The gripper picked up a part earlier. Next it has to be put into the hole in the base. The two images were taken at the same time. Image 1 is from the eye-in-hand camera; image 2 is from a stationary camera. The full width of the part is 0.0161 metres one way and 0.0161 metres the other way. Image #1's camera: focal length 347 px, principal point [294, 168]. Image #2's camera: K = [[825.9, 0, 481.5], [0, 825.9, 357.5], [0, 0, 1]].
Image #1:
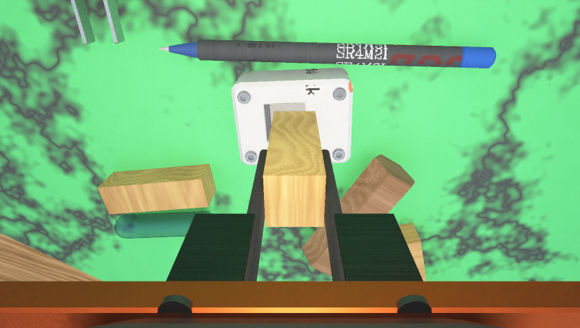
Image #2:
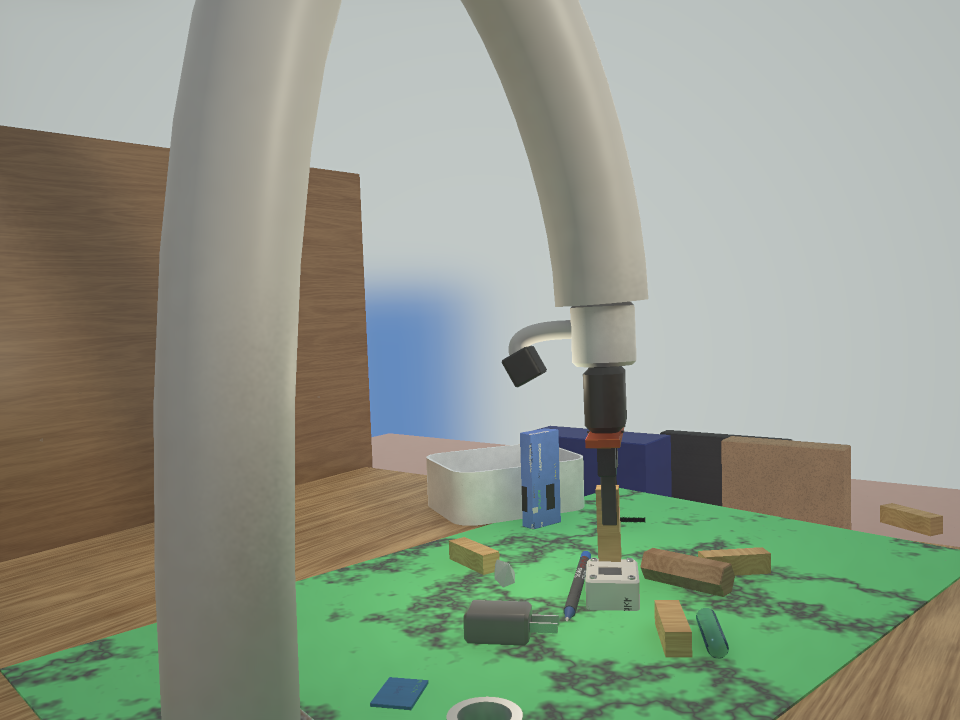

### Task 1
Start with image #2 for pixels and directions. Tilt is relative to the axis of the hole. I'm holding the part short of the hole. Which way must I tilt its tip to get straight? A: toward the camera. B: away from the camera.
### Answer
B
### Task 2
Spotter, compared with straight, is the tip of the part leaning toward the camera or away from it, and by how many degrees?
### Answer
Toward the camera, 2°
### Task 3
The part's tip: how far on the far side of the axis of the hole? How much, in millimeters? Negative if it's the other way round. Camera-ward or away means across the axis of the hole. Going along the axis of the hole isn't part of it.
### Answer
4.3
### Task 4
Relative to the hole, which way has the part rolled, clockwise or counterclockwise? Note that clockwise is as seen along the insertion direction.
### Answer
clockwise
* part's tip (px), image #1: [294, 130]
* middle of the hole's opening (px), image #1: [285, 123]
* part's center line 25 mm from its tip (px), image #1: [294, 157]
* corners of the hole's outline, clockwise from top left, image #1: [263, 104], [304, 103], [305, 140], [267, 142]
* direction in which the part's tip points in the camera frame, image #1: [0.00, -0.46, 0.89]
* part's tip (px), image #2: [610, 558]
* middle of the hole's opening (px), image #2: [610, 570]
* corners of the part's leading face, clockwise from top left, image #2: [599, 555], [621, 555], [620, 561], [598, 561]
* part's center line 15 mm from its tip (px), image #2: [609, 538]
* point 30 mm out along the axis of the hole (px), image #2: [609, 530]
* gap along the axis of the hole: 7.7 mm
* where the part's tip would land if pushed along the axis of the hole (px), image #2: [610, 568]
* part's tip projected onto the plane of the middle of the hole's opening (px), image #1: [295, 123]
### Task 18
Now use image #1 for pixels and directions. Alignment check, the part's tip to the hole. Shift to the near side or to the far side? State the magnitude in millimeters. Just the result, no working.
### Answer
far side, 0.6 mm
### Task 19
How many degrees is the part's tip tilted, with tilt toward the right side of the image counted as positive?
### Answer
-2°
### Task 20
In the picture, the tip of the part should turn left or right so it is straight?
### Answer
right
